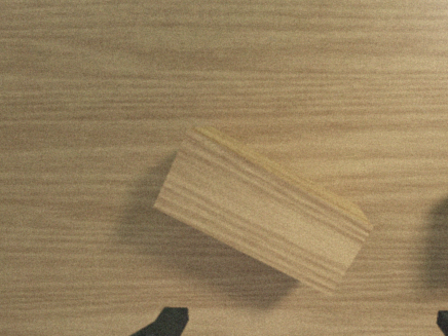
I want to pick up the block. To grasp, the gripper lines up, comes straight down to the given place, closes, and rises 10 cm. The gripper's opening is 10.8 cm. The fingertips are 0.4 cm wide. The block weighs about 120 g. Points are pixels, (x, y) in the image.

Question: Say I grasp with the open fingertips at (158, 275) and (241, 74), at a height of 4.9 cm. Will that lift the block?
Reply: No
